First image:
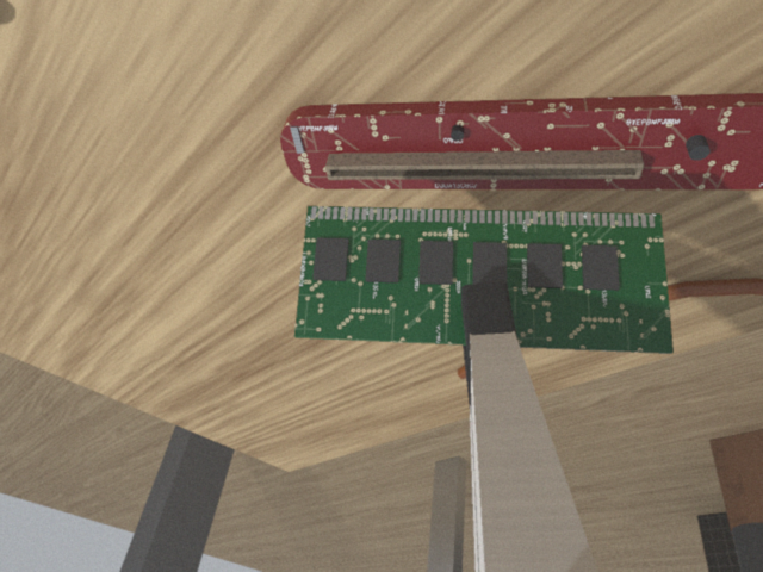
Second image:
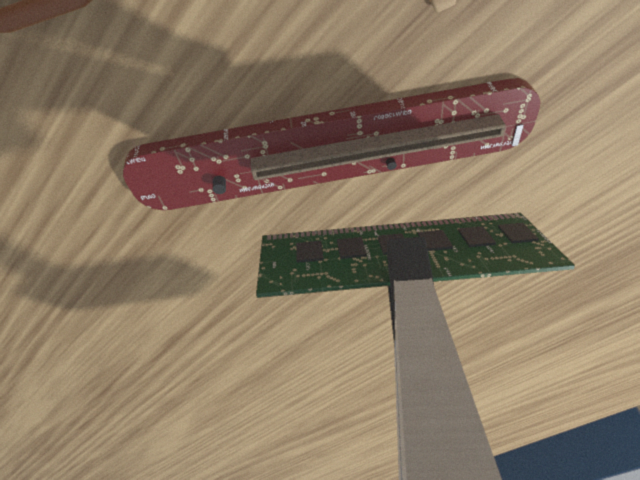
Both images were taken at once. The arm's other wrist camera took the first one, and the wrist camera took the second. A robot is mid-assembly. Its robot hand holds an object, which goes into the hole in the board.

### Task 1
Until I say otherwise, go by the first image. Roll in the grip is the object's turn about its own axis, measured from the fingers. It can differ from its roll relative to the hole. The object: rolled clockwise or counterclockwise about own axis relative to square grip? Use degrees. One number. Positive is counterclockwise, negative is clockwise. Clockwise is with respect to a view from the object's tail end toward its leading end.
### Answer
-4
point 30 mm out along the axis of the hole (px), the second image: (396, 209)
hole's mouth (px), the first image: (476, 173)
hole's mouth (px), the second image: (378, 153)
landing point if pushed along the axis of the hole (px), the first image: (481, 145)
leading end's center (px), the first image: (479, 210)
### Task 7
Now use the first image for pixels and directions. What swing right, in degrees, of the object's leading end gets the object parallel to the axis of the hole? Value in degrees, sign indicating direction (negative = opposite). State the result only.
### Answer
1
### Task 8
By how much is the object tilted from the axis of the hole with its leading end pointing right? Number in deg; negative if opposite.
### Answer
-1
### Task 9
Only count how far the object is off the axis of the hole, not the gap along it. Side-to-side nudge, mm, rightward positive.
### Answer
-1 mm
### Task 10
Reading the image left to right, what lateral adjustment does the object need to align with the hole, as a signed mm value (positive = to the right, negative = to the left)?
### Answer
-1 mm
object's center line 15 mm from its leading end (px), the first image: (478, 262)
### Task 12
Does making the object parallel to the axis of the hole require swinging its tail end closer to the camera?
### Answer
yes
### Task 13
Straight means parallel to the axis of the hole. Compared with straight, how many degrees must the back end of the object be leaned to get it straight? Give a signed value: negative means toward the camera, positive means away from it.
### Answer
-22°
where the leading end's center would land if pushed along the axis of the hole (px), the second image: (375, 173)
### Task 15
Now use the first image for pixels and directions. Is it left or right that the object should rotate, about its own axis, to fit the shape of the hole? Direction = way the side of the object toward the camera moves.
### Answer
left
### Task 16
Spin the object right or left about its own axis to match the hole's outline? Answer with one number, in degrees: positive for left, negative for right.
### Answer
5
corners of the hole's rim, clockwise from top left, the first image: (334, 170), (633, 168), (631, 175), (335, 176)
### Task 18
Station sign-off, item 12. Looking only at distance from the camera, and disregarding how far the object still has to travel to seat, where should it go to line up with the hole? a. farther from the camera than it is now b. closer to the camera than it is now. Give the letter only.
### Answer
a
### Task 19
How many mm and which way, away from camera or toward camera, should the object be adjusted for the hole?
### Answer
10 mm away from the camera.
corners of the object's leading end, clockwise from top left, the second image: (268, 234), (513, 212), (513, 216), (269, 238)
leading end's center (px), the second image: (391, 225)
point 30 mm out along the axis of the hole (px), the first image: (474, 241)
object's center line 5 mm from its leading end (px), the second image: (394, 231)
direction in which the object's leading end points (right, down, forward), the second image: [-0.06, -0.49, 0.87]
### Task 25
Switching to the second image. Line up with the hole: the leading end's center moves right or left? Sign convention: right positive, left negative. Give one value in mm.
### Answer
3
